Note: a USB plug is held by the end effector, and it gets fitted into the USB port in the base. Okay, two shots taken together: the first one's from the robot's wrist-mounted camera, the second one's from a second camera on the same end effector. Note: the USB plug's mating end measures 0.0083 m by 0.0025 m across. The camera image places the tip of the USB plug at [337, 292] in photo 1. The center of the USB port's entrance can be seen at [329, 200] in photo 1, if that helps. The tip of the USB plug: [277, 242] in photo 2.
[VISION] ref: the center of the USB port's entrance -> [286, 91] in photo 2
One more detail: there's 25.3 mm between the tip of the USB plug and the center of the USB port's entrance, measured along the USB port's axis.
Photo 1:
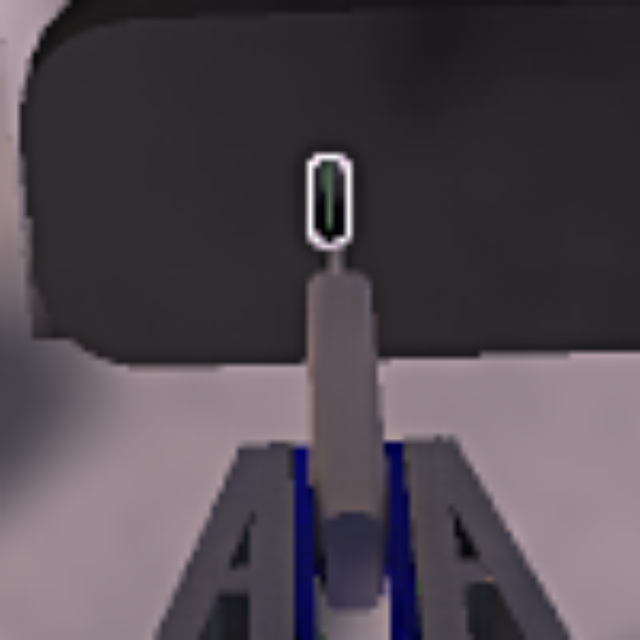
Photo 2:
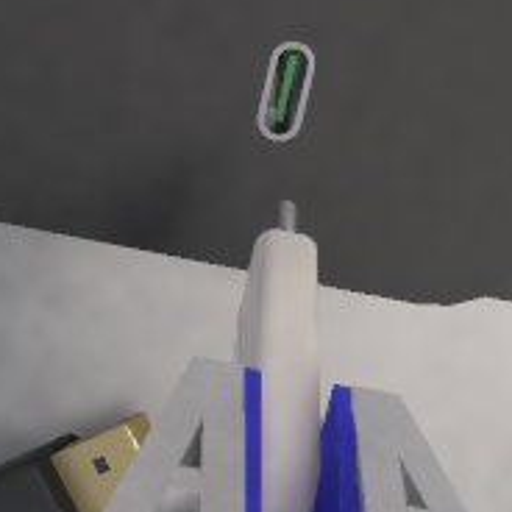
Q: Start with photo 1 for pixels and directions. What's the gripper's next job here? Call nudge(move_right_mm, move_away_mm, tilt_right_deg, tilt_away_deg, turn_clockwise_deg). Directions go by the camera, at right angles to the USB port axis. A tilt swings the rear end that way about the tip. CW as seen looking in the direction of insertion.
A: nudge(-0.3, 4.6, 0, 5, 0)
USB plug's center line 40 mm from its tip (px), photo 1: [351, 536]
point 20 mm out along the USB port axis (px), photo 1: [335, 308]
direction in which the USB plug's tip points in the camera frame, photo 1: [0.00, -0.48, 0.88]
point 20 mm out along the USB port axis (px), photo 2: [289, 169]
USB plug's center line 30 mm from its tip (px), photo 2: [274, 442]
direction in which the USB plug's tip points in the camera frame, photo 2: [-0.06, -0.52, 0.85]
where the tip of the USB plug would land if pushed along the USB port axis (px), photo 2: [273, 136]
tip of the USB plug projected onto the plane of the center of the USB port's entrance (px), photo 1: [329, 156]
